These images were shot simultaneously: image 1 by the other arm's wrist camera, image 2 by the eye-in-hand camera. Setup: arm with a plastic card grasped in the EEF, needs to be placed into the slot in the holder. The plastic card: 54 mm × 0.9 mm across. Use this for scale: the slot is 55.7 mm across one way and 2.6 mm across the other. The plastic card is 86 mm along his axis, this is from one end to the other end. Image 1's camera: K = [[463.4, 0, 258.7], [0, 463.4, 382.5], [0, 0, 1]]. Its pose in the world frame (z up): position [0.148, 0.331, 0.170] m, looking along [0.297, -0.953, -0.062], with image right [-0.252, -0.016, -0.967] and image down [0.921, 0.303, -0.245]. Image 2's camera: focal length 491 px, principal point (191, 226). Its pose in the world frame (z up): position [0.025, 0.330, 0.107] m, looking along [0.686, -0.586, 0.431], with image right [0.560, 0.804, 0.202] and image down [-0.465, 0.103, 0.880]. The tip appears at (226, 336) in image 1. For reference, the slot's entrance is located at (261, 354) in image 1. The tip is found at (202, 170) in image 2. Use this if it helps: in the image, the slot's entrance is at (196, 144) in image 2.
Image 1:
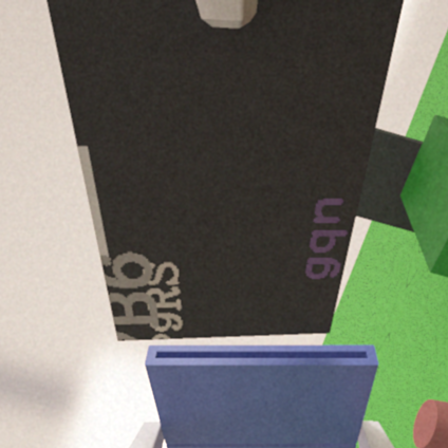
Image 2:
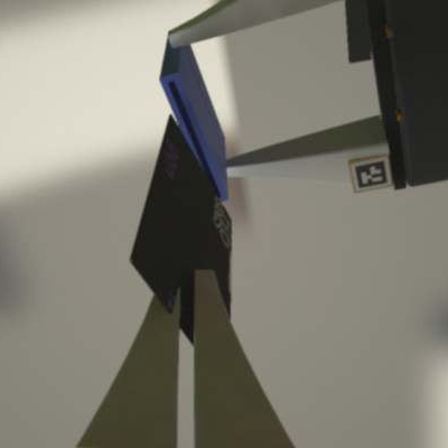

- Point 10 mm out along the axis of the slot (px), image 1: (261, 325)
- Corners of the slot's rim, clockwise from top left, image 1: (156, 351), (366, 351), (367, 358), (155, 358)
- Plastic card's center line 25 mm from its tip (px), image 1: (228, 248)
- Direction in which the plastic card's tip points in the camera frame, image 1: [-0.06, 0.69, 0.72]
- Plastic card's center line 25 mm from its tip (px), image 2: (198, 204)
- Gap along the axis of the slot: 5.9 mm
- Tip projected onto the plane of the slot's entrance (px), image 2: (202, 162)
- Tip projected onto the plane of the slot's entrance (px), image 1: (228, 353)
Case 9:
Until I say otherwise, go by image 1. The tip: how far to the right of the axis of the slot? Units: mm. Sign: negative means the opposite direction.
-8.8
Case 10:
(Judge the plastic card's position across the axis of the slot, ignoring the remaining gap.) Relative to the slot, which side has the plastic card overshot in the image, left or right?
Left
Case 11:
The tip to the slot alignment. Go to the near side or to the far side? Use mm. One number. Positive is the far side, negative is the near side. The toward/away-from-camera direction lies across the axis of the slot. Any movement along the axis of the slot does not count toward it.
-0.9
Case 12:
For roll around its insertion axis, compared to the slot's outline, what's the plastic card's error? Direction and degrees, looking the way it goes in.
Counterclockwise 7°
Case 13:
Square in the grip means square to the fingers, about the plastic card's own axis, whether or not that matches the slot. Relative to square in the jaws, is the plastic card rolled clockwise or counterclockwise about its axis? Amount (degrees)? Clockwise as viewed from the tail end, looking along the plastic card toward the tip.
29° counterclockwise
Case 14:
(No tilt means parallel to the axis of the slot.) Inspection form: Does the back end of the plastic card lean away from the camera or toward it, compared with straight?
The back end leans 2° away from the camera.
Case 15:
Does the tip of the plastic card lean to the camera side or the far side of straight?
It leans to the camera side, by 2°.
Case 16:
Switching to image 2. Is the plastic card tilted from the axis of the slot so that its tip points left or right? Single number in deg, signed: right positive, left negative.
+3
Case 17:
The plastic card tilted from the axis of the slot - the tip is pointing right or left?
Right
